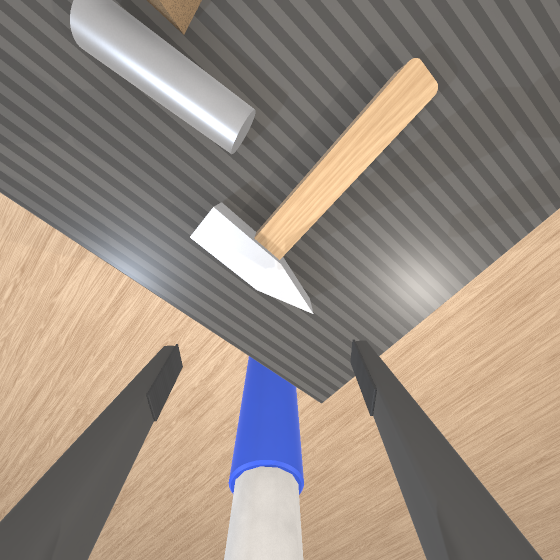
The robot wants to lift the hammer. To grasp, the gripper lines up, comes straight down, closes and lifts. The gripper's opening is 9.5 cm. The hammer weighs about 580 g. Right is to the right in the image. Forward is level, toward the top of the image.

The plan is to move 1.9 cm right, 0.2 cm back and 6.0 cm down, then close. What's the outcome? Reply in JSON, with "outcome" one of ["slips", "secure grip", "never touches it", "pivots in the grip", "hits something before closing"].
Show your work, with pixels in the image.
Open fingertips: (232, 306) and (355, 303)
Their height above the table: 3.3 cm
Way in: clear.
Between the pads: nothing. They close 0.5 cm short of it.
Answer: {"outcome": "never touches it"}
